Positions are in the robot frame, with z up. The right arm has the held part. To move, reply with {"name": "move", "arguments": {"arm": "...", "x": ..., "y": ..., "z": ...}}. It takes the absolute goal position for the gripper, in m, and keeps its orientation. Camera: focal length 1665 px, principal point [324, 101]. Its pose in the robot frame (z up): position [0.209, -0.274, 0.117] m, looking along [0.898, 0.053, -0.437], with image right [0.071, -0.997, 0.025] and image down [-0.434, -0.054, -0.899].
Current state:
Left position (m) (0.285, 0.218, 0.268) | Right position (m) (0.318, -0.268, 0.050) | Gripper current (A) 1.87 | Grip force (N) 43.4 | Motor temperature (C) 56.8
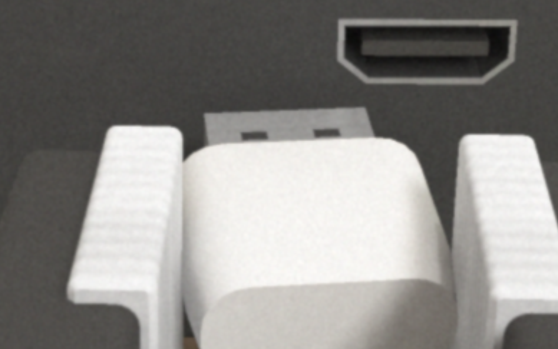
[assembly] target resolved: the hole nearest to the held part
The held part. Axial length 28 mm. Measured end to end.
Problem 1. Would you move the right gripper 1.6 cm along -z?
{"name": "move", "arguments": {"arm": "right", "x": 0.318, "y": -0.268, "z": 0.034}}
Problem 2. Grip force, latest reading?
43.4 N
